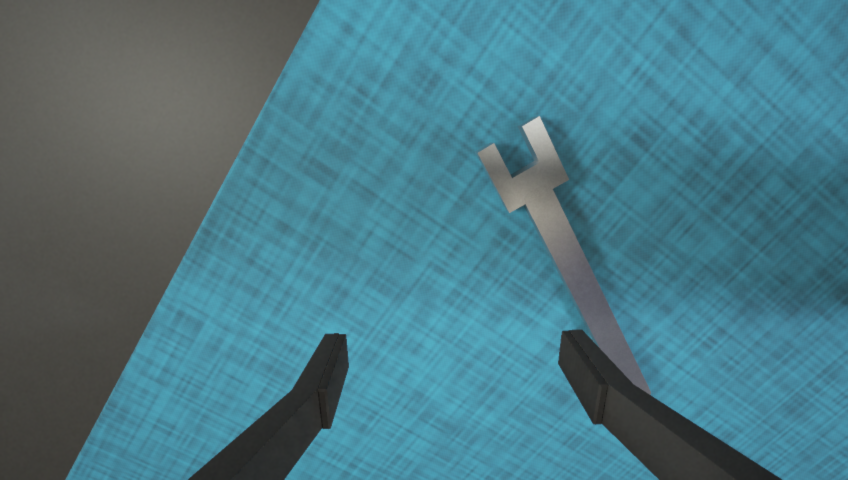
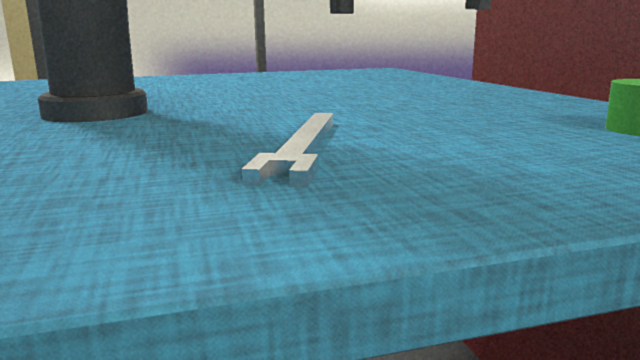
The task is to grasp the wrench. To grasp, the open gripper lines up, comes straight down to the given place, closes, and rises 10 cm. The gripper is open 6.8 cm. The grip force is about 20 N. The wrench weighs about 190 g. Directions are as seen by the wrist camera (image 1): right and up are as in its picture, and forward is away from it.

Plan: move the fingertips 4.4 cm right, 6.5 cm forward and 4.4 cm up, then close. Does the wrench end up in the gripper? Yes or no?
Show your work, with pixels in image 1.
Open fingertips: (464, 223) and (600, 221)
Their height above the table: 0.5 cm
Way in: clear.
The fingers overlap it by 0.3 cm from their tips.
Width at the pads: 3.3 cm
Once gripped, the pads press on it head-on.
Weight: about 190 g
Center of mass: (573, 268), 3.0 cm horizontally from the middle of where it's gripped
The pads can hold that.
Answer: Yes
